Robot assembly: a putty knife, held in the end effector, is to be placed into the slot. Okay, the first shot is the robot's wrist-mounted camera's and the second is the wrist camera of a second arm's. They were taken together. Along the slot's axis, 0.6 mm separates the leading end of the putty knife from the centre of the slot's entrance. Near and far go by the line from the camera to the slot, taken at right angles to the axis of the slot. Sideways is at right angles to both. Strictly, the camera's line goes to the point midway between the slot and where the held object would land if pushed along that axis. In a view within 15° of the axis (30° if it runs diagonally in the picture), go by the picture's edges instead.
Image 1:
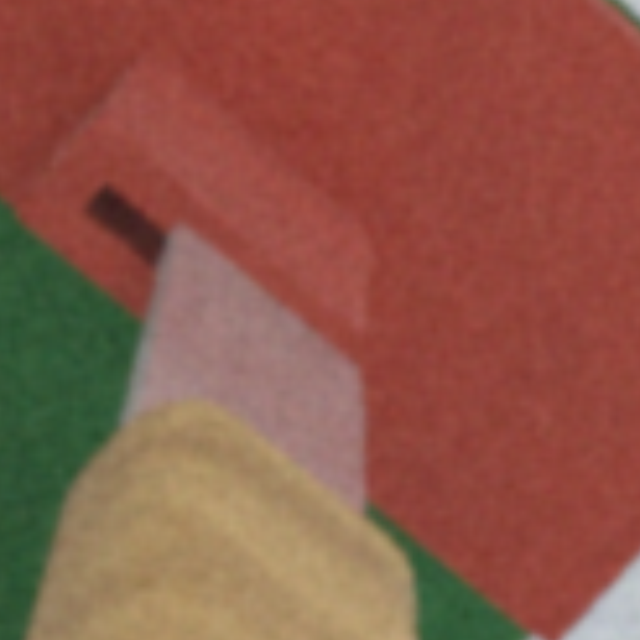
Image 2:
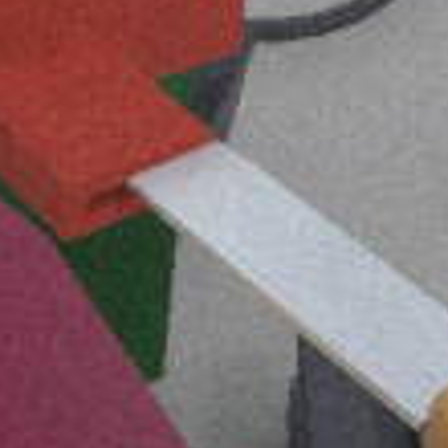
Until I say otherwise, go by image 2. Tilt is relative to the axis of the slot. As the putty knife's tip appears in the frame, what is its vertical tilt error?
Tip tilted down
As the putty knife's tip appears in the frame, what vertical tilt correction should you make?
Tip tilted up
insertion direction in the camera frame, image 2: [-0.63, -0.40, 0.66]
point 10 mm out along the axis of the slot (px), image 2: (182, 224)
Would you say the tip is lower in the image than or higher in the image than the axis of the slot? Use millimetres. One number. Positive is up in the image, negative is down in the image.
5
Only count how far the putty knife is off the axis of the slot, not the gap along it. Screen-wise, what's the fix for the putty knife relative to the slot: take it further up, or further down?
Take it further down on the screen.
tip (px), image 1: (266, 299)
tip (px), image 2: (173, 161)
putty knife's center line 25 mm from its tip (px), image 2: (294, 258)
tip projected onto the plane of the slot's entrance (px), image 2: (170, 159)
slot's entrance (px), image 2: (140, 184)
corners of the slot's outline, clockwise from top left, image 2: (86, 197), (192, 157), (190, 172), (85, 214)
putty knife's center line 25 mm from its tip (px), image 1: (256, 395)
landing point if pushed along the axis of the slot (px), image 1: (266, 298)
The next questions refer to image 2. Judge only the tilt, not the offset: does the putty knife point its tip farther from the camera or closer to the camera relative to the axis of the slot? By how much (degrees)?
2° closer
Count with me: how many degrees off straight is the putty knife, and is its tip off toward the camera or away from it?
2 degrees, toward the camera.
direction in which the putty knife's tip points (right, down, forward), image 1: [-0.13, -0.31, 0.94]
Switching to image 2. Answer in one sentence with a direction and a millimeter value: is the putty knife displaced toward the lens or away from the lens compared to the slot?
It is displaced 1 mm away from the lens.
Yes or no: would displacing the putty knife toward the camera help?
Yes
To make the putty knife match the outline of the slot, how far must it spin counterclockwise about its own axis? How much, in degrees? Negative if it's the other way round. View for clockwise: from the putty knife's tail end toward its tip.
0
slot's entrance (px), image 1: (190, 276)
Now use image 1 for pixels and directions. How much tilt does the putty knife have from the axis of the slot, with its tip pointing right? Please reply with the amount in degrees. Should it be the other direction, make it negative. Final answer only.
-2
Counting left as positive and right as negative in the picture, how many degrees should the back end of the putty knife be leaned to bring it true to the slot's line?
2°
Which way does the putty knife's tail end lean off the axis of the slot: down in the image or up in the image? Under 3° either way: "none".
none
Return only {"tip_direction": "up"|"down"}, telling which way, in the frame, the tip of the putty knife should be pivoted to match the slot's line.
{"tip_direction": "down"}
